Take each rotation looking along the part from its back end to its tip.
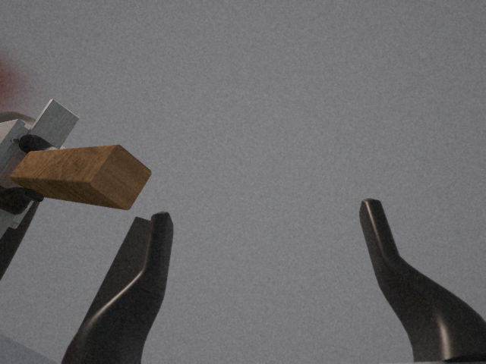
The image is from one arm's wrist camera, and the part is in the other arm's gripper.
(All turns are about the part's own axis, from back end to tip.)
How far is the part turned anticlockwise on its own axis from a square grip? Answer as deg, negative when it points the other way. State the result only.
4
